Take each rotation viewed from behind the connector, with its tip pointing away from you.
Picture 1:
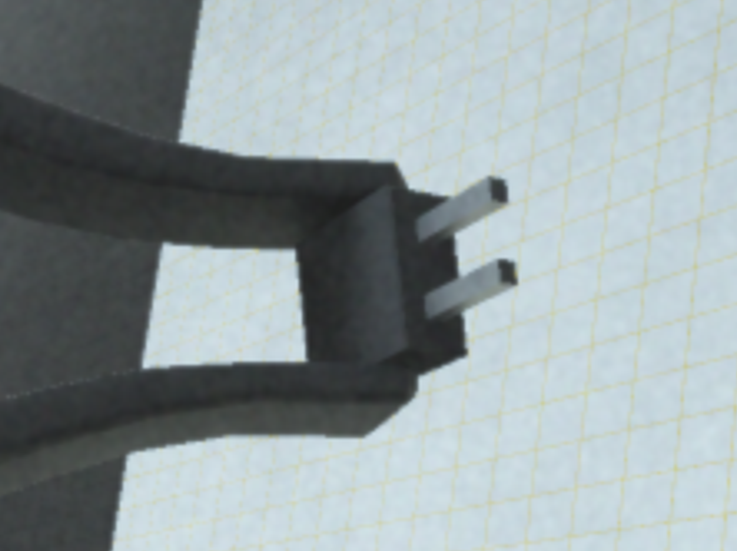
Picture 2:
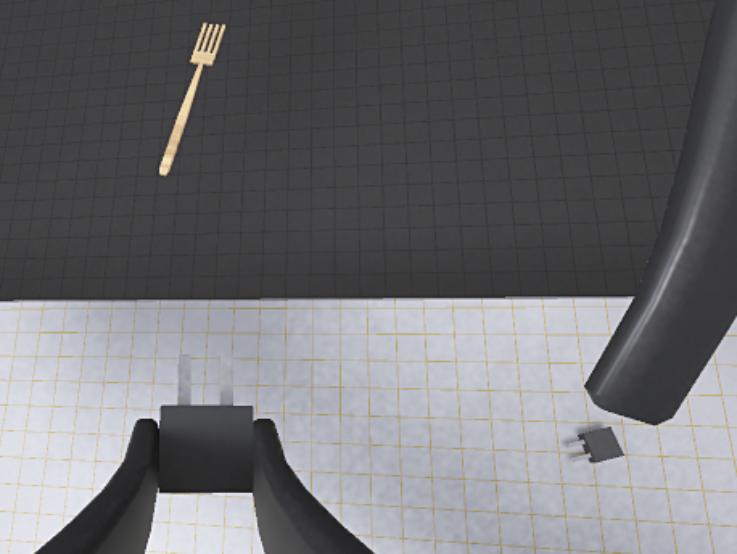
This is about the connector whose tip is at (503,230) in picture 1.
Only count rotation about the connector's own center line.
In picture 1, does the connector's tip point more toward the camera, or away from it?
Toward
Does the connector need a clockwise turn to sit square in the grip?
No
